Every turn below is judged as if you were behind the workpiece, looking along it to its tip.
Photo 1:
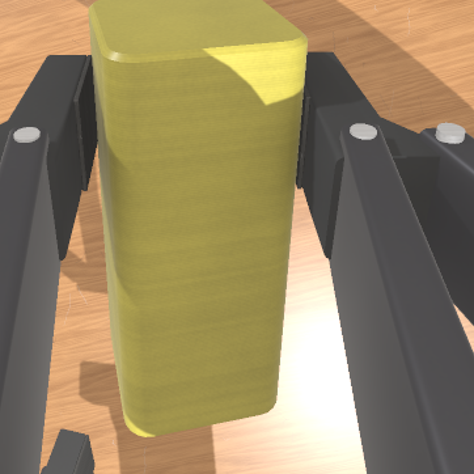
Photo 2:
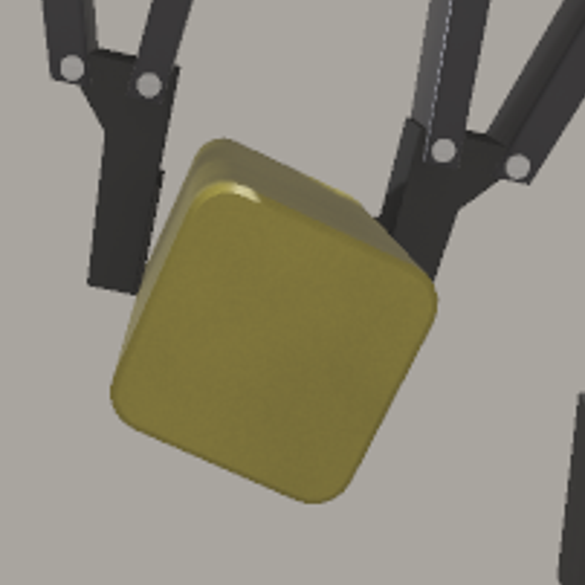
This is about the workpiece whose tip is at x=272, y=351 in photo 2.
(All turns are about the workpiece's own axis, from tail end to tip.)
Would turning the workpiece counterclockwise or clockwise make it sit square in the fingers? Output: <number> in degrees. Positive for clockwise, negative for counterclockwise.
13
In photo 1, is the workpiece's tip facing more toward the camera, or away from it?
Away
